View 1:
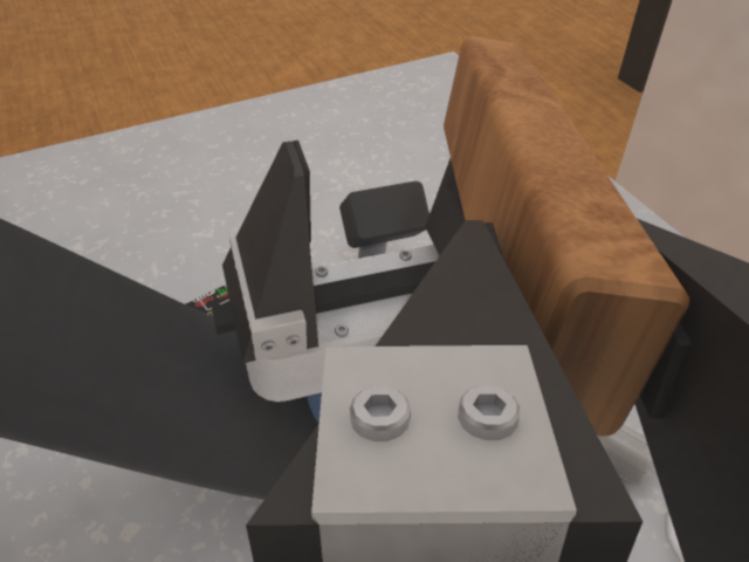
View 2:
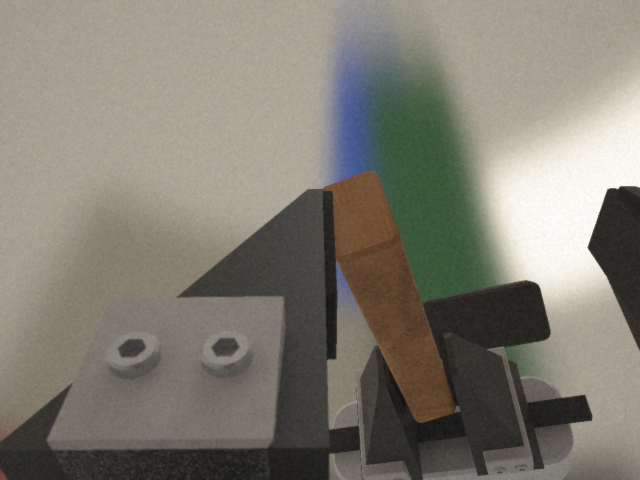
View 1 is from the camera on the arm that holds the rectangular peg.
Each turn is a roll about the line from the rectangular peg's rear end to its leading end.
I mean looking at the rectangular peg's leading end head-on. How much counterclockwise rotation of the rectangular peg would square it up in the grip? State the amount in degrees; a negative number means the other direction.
-9

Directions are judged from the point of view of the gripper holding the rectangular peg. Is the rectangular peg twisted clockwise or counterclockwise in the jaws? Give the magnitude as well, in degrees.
9° clockwise

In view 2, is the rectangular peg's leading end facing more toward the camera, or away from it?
Toward
